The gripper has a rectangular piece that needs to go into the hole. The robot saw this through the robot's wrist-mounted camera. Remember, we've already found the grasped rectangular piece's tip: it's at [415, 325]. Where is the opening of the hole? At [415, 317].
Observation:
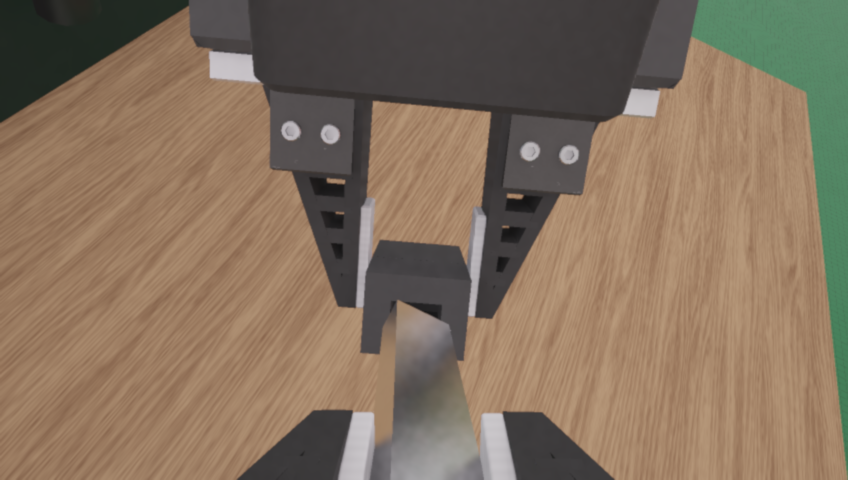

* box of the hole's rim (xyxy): [388, 300, 442, 333]
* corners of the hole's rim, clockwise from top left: [390, 300], [442, 304], [439, 333], [388, 329]
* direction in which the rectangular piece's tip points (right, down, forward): [-0.04, -0.19, 0.98]
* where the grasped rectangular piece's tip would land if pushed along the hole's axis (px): [416, 293]
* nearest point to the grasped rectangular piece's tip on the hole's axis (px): [414, 354]

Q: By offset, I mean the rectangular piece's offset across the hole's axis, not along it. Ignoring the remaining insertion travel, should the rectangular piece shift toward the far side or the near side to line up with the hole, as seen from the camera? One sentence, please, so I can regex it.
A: It should shift toward the far side.

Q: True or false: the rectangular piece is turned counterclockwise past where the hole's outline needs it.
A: False

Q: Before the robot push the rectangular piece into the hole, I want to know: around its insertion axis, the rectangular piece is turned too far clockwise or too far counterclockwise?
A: Too far clockwise
